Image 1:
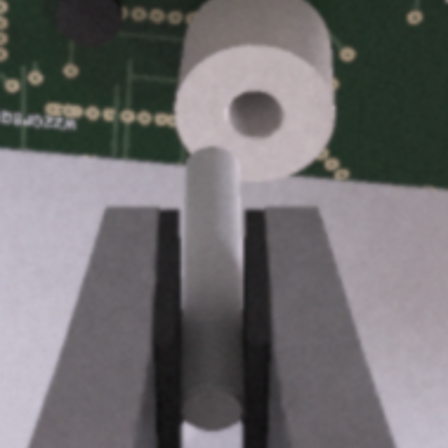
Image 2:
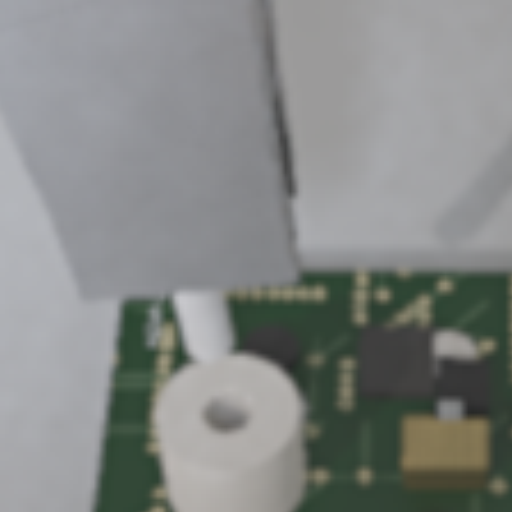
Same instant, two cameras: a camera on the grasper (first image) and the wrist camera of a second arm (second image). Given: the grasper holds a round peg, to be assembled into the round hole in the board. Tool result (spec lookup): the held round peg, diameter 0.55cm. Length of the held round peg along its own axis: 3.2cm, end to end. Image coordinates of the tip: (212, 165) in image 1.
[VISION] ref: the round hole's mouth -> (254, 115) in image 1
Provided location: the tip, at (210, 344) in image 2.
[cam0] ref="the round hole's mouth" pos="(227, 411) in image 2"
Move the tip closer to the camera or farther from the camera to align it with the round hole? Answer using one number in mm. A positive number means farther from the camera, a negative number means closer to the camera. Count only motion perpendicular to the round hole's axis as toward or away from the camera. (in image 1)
-1.6

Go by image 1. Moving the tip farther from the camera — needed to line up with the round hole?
no

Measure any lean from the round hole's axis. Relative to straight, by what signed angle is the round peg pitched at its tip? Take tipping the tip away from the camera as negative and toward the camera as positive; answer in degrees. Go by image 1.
+3°

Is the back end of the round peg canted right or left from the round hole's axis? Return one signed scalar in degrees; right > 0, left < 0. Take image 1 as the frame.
3

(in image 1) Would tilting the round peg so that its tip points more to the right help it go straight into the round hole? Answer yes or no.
yes
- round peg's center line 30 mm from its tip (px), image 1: (212, 390)
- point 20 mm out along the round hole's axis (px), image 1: (249, 229)
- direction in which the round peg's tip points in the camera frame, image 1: [0.00, -0.52, 0.86]
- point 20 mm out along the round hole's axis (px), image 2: (214, 303)
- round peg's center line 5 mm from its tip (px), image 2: (204, 319)
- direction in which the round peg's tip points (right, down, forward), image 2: [0.04, 0.59, 0.81]
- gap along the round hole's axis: 7.7 mm
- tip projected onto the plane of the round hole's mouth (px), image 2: (216, 384)
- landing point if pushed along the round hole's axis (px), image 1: (215, 125)
